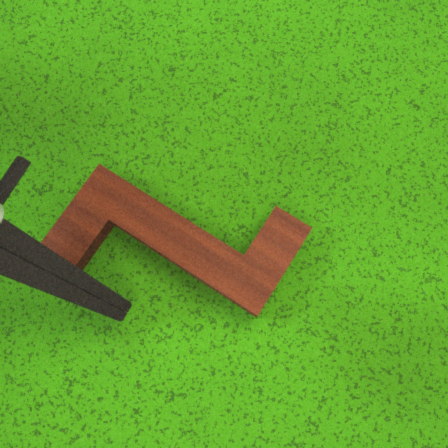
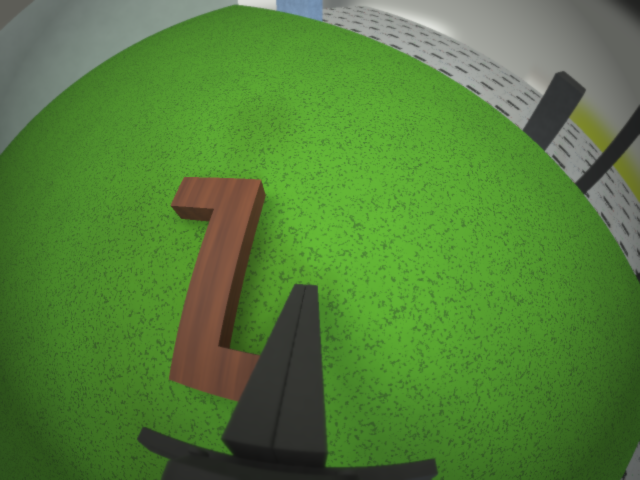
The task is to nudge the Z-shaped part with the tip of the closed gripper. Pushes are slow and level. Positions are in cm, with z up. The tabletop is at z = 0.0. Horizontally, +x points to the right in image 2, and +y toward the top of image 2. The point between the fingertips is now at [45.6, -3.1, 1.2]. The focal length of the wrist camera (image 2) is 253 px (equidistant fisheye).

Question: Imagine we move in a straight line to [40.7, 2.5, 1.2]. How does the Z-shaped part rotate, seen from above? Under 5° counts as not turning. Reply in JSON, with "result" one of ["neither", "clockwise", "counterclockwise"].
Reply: {"result": "counterclockwise"}

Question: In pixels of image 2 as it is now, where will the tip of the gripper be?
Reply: [234, 204]
